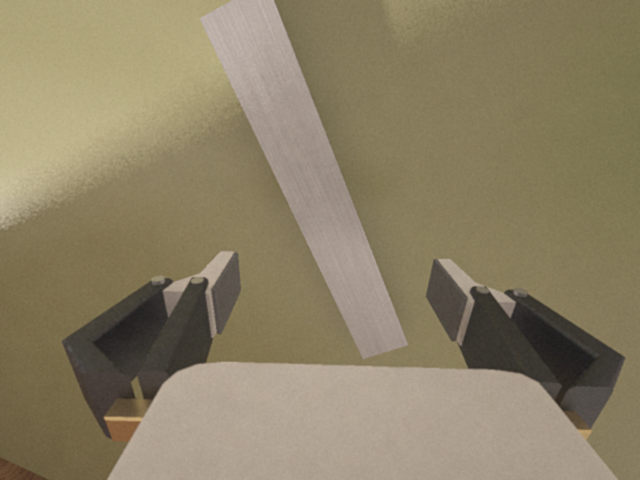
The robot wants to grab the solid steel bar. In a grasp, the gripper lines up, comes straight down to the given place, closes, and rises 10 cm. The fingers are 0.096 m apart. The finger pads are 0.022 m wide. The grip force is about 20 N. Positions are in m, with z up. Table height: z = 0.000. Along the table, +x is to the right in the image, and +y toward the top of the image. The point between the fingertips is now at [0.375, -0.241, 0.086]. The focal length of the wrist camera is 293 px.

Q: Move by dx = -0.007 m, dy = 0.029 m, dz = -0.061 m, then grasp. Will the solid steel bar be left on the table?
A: Yes.
